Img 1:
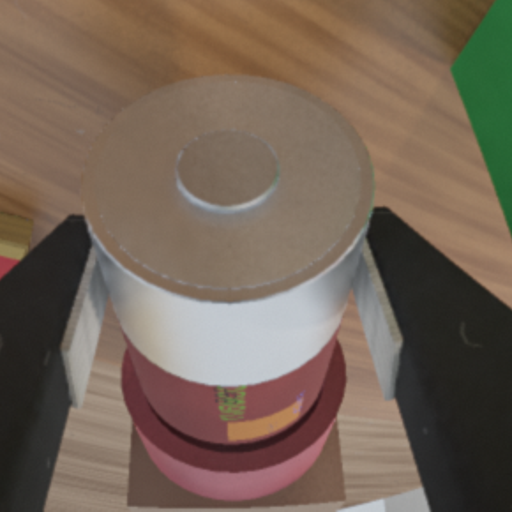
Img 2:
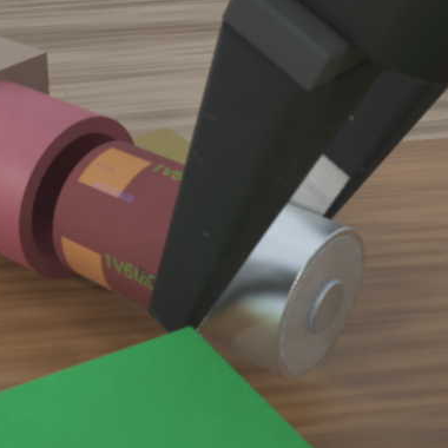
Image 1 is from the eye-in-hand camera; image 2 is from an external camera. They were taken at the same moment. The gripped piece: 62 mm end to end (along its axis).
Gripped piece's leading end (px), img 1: (231, 362)
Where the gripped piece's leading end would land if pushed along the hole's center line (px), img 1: (232, 372)
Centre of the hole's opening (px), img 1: (233, 372)
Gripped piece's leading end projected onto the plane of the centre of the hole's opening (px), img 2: (82, 199)
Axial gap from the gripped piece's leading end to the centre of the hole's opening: 5.9 mm
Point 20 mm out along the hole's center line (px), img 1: (232, 333)
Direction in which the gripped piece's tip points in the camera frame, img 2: [-0.74, -0.35, 0.57]

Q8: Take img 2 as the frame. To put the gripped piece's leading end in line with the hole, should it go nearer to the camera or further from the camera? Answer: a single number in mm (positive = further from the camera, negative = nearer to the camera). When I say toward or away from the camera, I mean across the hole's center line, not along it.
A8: -0.2
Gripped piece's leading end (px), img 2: (100, 207)
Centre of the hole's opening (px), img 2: (82, 199)
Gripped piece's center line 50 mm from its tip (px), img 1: (228, 224)
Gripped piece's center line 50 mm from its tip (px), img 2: (277, 285)

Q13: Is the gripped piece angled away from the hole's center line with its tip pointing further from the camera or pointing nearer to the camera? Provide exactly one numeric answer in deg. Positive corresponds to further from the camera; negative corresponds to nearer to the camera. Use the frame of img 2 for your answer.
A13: 0.1
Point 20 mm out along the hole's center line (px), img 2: (145, 227)
